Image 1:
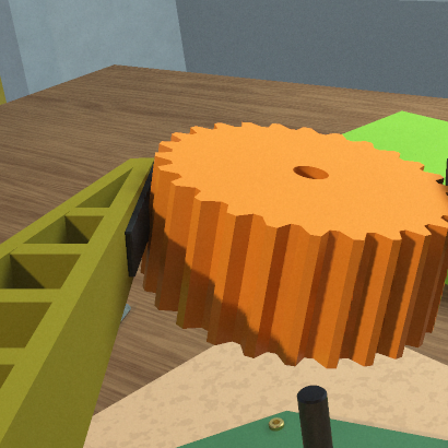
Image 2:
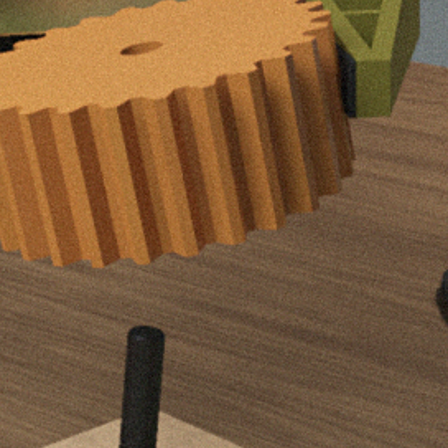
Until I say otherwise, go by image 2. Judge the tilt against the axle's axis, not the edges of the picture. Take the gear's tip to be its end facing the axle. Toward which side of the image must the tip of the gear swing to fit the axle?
Left

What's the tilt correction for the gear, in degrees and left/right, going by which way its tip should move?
15.5° left

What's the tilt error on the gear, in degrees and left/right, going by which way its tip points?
15.5° right

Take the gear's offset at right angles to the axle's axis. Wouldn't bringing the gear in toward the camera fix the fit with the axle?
No

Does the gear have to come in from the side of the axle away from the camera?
No

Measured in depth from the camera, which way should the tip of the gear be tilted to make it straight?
Toward the camera

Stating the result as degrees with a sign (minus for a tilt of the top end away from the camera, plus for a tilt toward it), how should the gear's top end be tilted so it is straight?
-3.9°

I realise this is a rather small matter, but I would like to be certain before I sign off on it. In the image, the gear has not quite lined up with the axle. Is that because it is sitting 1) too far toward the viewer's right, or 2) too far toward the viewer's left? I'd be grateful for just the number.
1
